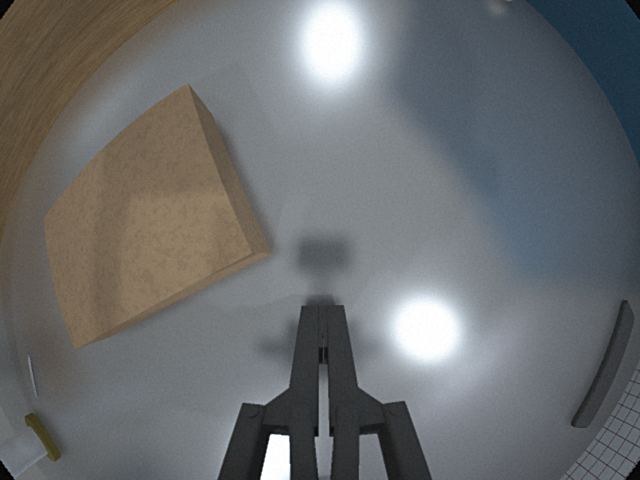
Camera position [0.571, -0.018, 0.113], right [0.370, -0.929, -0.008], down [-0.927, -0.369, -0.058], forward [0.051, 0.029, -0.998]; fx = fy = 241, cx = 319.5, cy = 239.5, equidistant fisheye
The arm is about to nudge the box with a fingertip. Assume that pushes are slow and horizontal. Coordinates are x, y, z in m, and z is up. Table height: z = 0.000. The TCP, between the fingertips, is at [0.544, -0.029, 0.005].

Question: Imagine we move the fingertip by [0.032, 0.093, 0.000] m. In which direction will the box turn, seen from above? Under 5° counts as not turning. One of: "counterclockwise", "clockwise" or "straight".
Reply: counterclockwise

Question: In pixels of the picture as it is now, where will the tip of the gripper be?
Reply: [181, 183]
